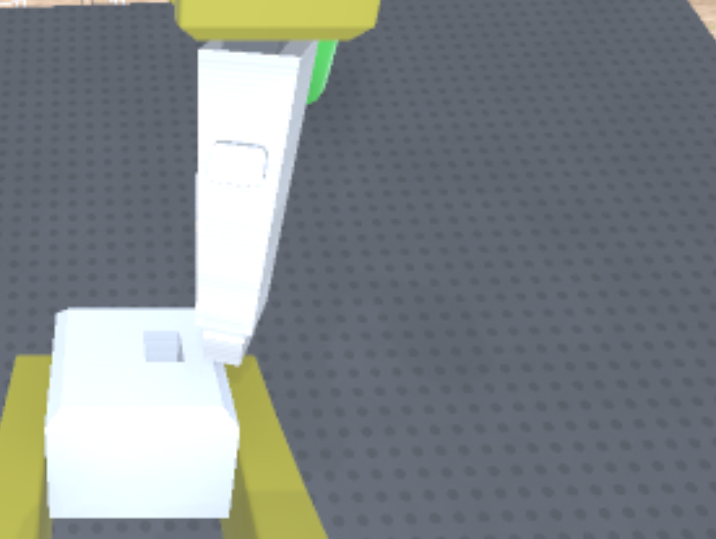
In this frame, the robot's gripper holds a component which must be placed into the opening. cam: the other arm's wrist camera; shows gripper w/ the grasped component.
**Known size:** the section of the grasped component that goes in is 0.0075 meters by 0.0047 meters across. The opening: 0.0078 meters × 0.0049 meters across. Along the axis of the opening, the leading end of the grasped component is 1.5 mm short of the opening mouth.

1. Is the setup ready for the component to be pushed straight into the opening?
No. Roll the component 22° counterclockwise, as seen from its back end. Move the component 0.83 cm left and 0.16 cm away from the camera. Then guide it straight in.
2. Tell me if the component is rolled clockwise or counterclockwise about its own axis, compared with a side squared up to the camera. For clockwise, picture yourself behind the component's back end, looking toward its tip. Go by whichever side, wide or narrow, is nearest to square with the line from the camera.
Clockwise
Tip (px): (228, 347)
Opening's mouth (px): (162, 345)
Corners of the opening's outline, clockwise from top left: (142, 330), (179, 330), (184, 362), (145, 362)
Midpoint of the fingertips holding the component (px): (253, 20)
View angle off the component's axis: 58°
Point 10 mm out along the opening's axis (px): (166, 277)
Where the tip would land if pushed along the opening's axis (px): (227, 357)
